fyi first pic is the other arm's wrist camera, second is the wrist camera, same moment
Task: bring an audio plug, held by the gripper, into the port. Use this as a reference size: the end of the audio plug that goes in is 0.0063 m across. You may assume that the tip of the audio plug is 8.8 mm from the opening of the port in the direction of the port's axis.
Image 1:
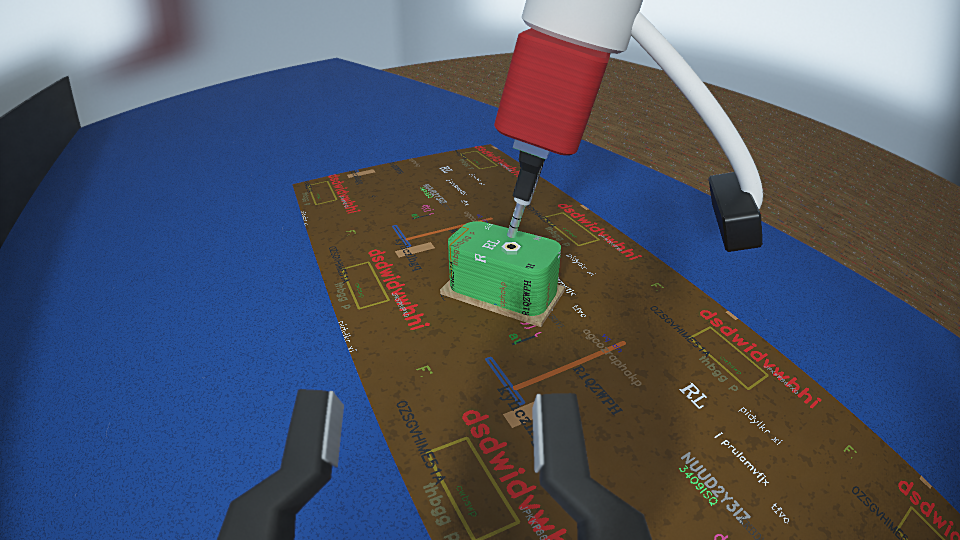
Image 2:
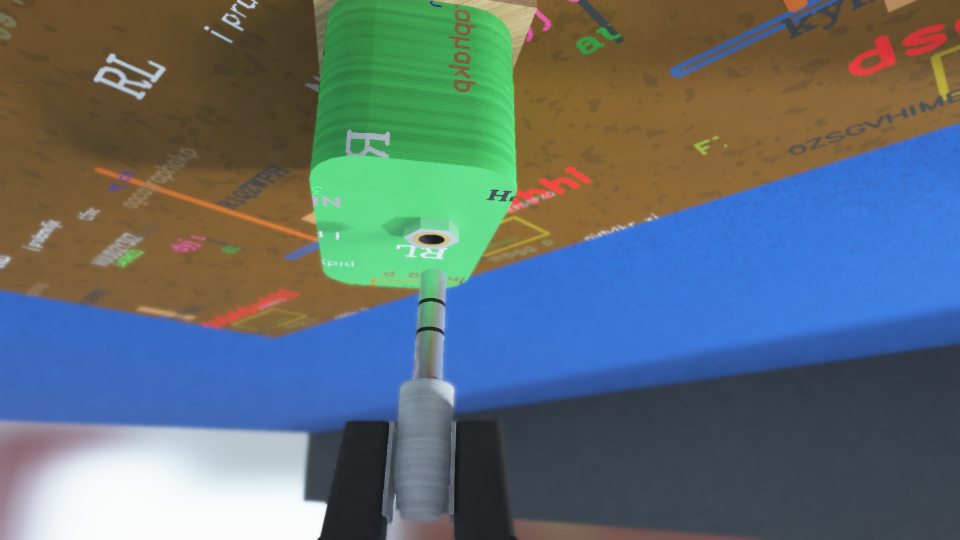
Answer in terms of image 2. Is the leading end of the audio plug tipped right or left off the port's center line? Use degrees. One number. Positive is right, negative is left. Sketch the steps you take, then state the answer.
Leading end at [433, 273]
50 mm back along its center line: [421, 484]
If it were straight, that would be at [428, 491]
The difference has a component of 6.4 px left
At about 4.86 px/mm, that's 6.4 / 4.86 = 1.3 mm
Its tail end leans asin(1.3 / 50) = 1° that way, so its leading end points right
So: 1

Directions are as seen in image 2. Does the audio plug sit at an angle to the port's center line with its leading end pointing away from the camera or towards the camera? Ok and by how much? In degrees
14° away

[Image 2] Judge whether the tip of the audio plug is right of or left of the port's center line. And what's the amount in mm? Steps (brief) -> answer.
Leading end at [433, 273], port at [431, 239]
Gap along the axis ≈ 8.8 mm
Pushed straight in, it lands at [434, 240]
Its miss has a component of 2.7 px right
Scale that way ≈ 4.0 px/mm
Offset = 2.7 / 4.0 = 0.7 mm
So: 0.7 mm right
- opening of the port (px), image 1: [511, 246]
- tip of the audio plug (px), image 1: [510, 236]
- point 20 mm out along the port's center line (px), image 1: [512, 222]
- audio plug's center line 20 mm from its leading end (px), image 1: [518, 213]
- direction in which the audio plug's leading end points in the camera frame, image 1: [-0.22, 0.77, 0.60]
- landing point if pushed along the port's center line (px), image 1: [510, 246]

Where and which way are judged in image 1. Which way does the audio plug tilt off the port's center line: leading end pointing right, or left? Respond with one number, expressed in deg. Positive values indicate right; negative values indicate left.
-14
